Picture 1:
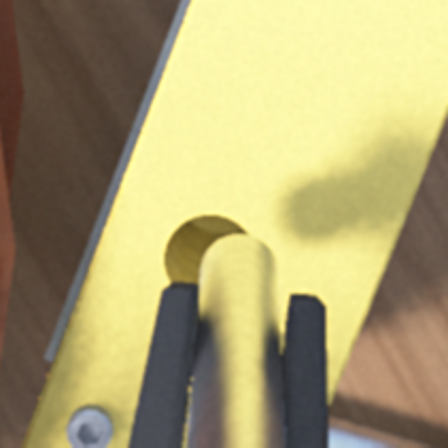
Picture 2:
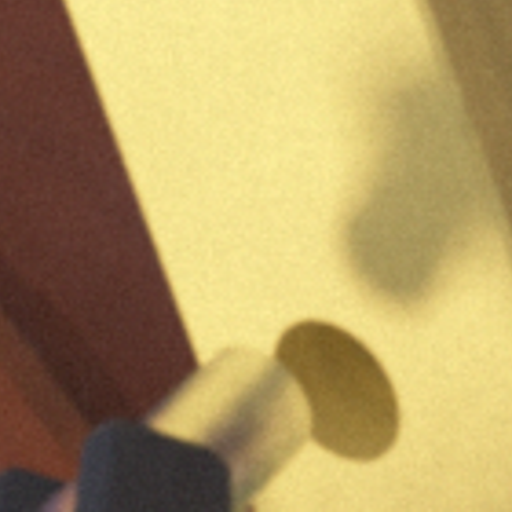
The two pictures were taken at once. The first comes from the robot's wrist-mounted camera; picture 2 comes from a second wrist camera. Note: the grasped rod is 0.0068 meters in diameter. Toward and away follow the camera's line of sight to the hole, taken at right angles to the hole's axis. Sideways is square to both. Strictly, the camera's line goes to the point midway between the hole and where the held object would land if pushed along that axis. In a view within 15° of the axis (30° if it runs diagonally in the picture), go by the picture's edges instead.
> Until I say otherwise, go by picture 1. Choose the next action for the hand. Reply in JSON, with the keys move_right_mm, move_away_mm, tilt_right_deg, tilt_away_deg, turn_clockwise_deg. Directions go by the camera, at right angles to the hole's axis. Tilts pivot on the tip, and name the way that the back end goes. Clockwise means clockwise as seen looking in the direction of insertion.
{"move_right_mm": -2.7, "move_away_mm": 3.0, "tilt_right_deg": -2, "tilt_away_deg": -1, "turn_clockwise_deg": 0}
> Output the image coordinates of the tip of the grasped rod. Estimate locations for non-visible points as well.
(239, 267)
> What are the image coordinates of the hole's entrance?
(210, 259)
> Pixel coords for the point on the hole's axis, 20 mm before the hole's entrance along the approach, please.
(192, 371)
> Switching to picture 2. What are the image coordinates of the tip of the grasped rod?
(265, 395)
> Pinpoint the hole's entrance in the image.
(335, 390)
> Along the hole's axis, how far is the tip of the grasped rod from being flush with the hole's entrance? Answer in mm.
7.2 mm
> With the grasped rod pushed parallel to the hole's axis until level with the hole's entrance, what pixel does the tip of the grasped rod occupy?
(339, 331)
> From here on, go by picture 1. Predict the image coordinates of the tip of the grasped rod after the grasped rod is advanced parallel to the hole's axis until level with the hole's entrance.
(243, 232)
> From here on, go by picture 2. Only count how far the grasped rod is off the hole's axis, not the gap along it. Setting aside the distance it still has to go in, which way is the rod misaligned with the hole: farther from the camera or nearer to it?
Nearer
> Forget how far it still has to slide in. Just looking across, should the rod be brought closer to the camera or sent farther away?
farther away
